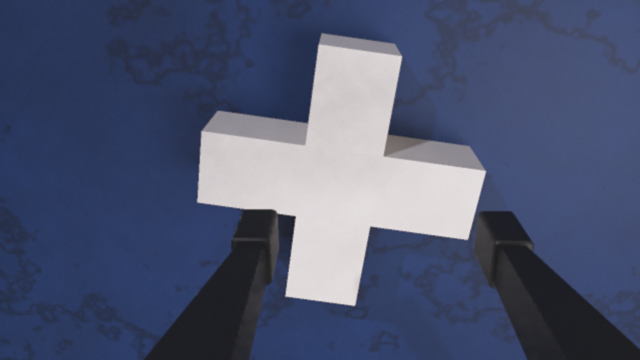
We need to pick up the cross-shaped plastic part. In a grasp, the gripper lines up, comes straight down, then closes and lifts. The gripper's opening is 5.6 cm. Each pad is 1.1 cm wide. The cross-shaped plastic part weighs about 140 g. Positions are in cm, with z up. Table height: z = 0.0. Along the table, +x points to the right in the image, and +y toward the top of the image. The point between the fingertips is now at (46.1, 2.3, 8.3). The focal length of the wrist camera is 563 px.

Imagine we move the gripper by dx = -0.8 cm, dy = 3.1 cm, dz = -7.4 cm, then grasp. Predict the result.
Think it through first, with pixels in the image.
Open fingertips: (275, 73) and (420, 73)
Their height above the table: 1.0 cm
Way in: clear.
The fingers overlap it by 1.9 cm from their tips.
Width at the pads: 3.0 cm
Once gripped, the pads press on it about 5° from head-on.
Weight: about 140 g
Center of mass: (338, 173), 4.0 cm horizontally from the middle of where it's gripped
The pads can hold that.
Answer: It's held firmly, and lifts cleanly.
